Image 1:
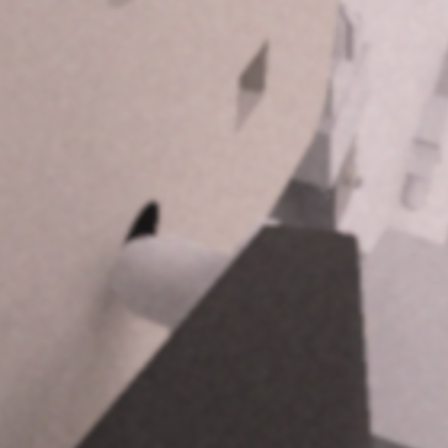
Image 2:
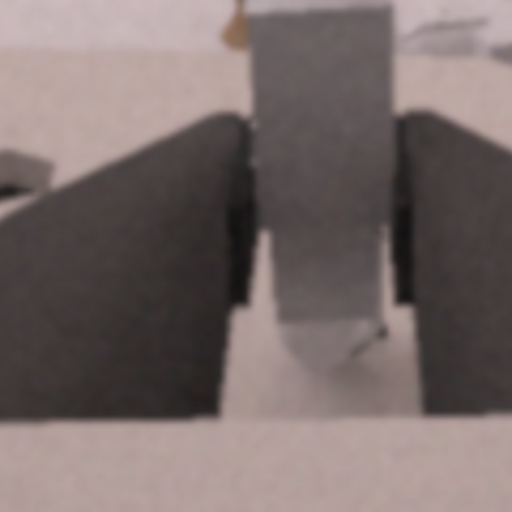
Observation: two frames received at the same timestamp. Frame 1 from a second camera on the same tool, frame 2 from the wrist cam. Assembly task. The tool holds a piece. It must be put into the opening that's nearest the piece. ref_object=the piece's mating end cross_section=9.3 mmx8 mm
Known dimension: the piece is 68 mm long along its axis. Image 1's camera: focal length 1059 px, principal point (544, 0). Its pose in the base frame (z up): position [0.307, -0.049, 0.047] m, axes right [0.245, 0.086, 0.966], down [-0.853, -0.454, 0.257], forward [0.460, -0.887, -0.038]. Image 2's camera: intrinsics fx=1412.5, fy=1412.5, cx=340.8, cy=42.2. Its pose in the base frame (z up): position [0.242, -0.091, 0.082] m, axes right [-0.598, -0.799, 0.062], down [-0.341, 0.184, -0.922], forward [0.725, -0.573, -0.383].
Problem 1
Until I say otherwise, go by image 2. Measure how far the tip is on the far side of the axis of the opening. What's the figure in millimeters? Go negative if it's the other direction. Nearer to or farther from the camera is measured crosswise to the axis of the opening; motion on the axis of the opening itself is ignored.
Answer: -3.7
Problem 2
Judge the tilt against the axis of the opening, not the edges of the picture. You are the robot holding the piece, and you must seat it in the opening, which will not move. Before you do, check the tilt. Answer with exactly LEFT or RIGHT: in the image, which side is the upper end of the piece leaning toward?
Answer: LEFT
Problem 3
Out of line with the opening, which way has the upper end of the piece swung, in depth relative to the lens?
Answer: Toward the lens
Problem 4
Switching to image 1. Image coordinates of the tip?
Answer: (126, 265)
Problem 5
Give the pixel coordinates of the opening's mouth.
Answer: (139, 242)
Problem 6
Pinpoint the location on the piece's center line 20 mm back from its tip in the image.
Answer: (312, 332)
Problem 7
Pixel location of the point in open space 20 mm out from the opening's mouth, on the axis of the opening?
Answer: (331, 296)
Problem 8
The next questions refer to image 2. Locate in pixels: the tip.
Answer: (320, 348)
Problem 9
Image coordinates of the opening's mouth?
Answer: (325, 330)
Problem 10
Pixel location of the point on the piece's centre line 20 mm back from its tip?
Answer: (316, 162)
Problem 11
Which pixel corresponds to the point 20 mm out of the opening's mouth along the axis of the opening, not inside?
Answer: (338, 128)
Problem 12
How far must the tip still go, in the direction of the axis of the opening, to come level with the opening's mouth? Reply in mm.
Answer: 0.6 mm
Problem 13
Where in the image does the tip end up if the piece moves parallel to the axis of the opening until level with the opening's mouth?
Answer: (320, 354)
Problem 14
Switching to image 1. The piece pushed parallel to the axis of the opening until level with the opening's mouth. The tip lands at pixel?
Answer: (120, 263)
